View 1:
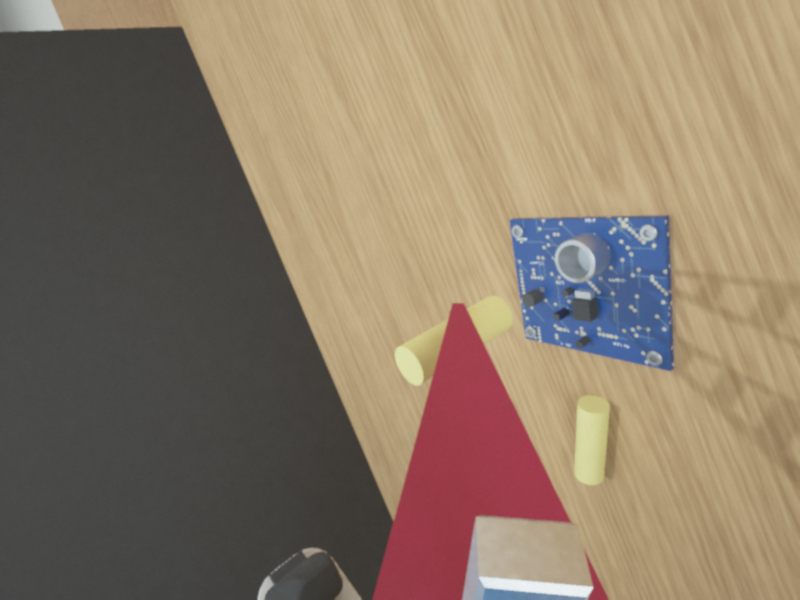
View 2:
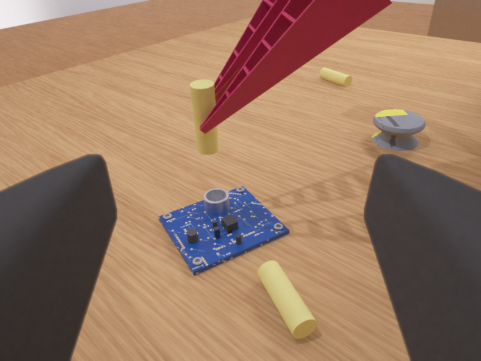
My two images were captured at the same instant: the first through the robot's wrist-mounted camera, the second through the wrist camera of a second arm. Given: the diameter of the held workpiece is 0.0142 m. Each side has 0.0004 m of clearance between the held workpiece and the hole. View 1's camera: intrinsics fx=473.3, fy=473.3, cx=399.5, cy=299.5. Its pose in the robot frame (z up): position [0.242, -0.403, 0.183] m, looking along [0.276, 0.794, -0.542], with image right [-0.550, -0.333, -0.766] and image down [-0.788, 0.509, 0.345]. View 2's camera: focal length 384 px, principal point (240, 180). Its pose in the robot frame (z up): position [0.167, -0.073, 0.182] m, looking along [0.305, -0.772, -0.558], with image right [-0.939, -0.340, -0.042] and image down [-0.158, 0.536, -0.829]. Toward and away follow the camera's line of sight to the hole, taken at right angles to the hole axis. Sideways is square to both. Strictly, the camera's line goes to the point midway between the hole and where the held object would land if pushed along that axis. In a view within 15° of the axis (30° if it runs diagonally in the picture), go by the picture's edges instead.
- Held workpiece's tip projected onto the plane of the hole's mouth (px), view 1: (564, 276)
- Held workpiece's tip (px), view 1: (497, 313)
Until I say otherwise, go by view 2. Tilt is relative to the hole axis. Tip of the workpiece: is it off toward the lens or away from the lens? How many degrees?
Away from the lens, 2°
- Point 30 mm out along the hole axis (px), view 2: (212, 160)
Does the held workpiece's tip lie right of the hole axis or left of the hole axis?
Left
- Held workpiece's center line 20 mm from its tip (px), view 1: (460, 335)
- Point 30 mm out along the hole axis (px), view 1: (529, 286)
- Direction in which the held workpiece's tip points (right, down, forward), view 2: [0.03, 0.81, 0.59]
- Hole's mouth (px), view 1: (573, 262)
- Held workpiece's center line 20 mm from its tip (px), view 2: (205, 121)
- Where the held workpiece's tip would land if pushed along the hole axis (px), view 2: (213, 202)
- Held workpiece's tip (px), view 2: (208, 149)
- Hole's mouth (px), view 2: (216, 195)
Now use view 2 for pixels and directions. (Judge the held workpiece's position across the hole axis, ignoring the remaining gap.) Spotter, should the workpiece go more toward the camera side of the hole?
No
